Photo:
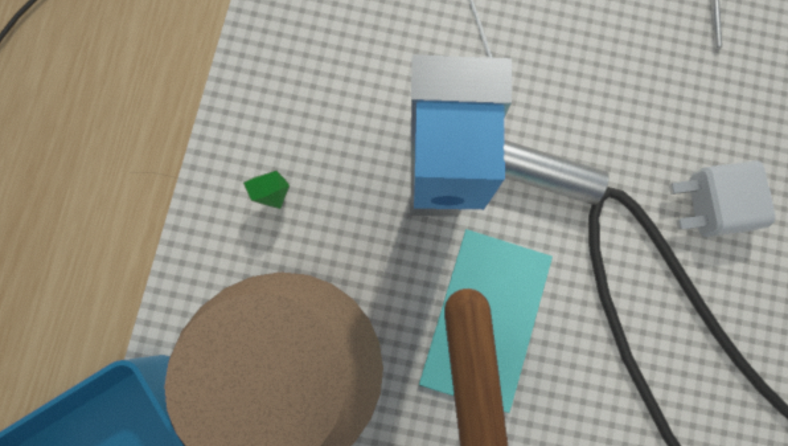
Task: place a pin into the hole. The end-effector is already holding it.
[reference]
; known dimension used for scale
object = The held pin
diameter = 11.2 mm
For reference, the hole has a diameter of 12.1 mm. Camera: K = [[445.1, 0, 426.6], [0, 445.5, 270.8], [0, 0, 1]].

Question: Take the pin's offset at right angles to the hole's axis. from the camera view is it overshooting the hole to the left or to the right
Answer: to the right

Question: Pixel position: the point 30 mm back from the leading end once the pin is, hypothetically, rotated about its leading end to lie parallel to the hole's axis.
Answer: (463, 418)

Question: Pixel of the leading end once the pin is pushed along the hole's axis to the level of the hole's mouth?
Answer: (465, 154)

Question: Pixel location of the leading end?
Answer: (464, 288)

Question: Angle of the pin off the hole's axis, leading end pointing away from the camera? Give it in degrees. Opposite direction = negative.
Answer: -3

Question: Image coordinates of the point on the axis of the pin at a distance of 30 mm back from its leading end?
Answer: (480, 416)

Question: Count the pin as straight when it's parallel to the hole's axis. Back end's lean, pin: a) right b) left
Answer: a

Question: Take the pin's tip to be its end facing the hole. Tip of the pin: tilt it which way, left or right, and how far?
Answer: 8° to the right

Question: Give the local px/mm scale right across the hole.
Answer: 2.9

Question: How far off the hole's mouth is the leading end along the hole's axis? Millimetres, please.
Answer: 33.2 mm

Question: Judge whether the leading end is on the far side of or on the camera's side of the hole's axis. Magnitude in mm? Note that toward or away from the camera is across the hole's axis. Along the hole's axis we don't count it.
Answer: Camera's side, 42.5 mm

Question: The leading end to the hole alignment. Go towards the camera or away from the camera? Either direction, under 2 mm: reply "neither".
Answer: Away

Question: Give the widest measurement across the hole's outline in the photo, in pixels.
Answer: 35 px

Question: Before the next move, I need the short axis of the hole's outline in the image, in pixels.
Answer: 9 px
